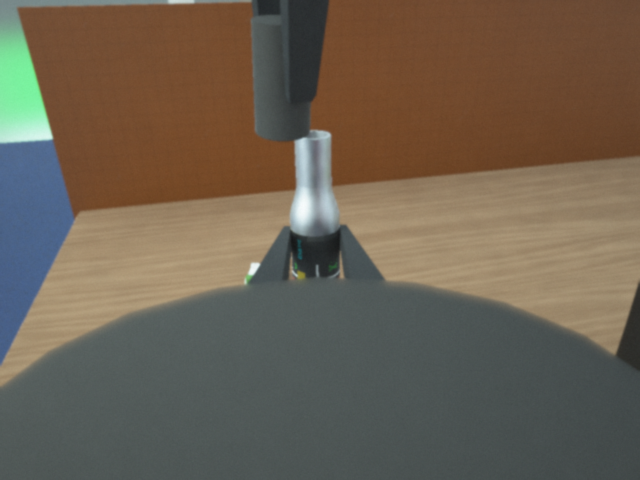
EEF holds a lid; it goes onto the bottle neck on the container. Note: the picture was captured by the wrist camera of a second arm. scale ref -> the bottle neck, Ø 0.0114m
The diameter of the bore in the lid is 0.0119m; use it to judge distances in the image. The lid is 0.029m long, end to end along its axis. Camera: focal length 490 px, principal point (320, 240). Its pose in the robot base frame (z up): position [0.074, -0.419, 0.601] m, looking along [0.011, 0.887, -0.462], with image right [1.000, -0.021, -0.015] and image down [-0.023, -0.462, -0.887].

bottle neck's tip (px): (312, 134)
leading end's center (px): (282, 131)
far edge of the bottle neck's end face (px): (311, 130)
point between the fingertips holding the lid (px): (287, 92)
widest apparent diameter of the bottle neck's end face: 36 px
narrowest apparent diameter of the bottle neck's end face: 9 px
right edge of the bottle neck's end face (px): (330, 134)
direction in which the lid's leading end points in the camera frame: [-0.04, 0.84, 0.54]
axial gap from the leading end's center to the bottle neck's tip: 4.9 mm
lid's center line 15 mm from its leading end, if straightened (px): (279, 75)
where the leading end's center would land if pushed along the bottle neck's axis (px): (283, 148)

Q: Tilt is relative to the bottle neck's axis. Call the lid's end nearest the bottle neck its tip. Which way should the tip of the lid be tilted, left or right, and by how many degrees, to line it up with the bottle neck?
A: Right, 3 degrees

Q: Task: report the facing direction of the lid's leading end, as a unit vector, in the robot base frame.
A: [-0.05, 0.09, -0.99]

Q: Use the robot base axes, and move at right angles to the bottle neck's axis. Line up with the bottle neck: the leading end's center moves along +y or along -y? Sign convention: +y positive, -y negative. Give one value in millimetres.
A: 16.0

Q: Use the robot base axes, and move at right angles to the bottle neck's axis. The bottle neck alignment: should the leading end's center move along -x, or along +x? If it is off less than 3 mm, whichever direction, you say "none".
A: +x

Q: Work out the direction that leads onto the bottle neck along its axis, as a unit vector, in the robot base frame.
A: [0.00, -0.03, -1.00]

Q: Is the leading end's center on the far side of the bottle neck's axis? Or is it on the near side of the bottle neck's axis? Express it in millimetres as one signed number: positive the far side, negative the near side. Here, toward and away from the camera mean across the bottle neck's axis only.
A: -15.7

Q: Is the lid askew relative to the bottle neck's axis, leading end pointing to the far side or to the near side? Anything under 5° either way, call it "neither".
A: far side
